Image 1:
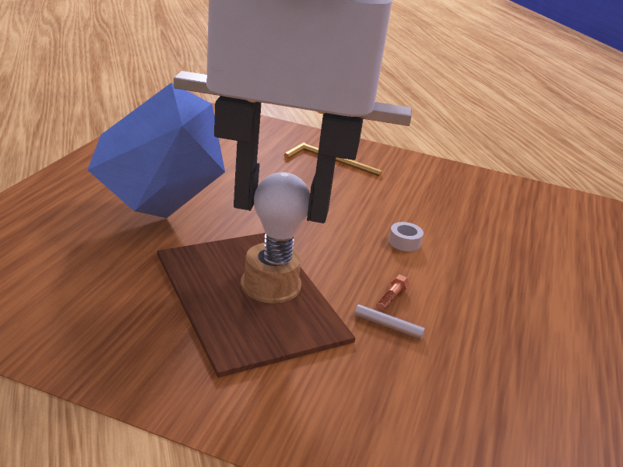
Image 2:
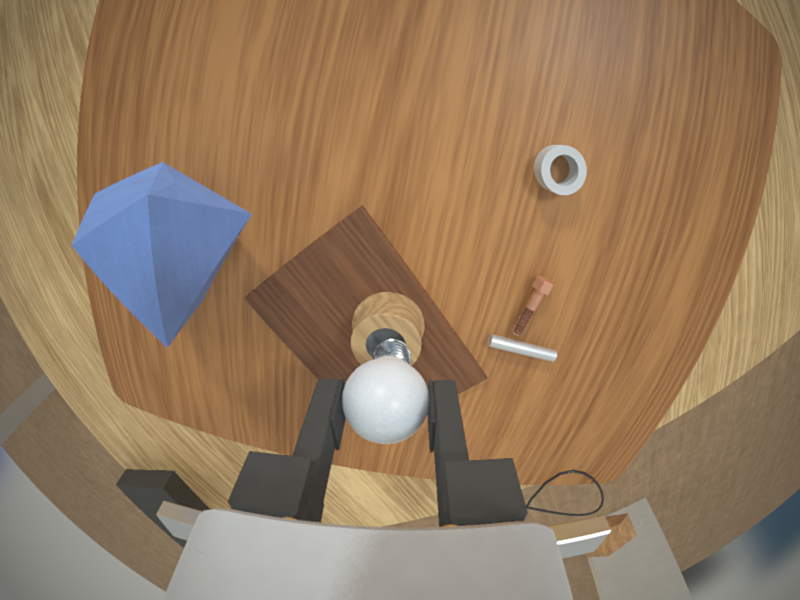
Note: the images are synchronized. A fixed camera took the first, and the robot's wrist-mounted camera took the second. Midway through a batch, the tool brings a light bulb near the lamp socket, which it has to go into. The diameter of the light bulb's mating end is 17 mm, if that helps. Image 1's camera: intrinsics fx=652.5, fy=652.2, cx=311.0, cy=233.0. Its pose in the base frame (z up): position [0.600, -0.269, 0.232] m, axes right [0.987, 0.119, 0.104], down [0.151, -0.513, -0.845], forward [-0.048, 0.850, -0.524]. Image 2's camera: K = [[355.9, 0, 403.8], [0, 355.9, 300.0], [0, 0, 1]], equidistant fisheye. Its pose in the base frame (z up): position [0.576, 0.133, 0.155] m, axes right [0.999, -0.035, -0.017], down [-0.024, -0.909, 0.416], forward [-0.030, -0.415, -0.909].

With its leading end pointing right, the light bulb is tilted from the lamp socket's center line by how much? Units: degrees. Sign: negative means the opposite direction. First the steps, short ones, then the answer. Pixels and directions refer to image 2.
Leading end at (392, 354)
50 mm back along its center line: (382, 423)
If it were straight, that would be at (386, 433)
The difference has a component of 4.9 px left
At about 2.95 px/mm, that's 4.9 / 2.95 = 1.7 mm
Its tail end leans asin(1.7 / 50) = 2° that way, so its leading end points right
=> +2

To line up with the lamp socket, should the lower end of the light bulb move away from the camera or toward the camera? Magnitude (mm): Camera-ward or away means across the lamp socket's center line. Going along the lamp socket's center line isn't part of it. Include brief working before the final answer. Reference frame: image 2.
Image 2: leading end at (392, 354), lamp socket at (385, 345)
Image 1: leading end at (277, 258), lamp socket at (273, 256)
Let g be the gap along the axis, d the offset away from image 2's camera, and s the offset to the right in image 2
s ≈ 3.5 mm
In image 2 it looks 3.6 mm out along the axis: 0.53 g + 0.85 d - 0.02 s = 3.6
In image 1 it looks -0.7 mm out along the axis: 0.83 g - 0.54 d - 0.14 s = -0.7
Solving: g = 1.8 mm, d = 3.2 mm
=> toward, 3.2 mm

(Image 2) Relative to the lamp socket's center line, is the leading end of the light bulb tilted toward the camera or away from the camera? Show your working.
Leading end at (392, 354)
50 mm back along its center line: (382, 423)
If it were straight, that would be at (386, 433)
The difference has a component of 8.8 px toward the camera
At about 2.03 px/mm, that's 8.8 / 2.03 = 4.3 mm
Its tail end leans asin(4.3 / 50) = 5° that way, so its leading end points away from the camera
=> away
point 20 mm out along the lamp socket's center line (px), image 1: (276, 228)
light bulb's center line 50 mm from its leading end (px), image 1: (284, 178)
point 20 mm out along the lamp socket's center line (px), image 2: (382, 371)
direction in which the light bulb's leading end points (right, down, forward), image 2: [0.04, -0.33, 0.94]
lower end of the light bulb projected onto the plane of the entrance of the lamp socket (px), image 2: (392, 352)
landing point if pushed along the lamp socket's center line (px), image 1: (277, 261)

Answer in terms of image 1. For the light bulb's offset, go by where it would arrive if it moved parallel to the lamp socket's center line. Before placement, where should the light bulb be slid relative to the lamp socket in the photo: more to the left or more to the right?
It should be slid more to the left.

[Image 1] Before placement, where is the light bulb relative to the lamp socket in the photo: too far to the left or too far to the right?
It's too far to the right.
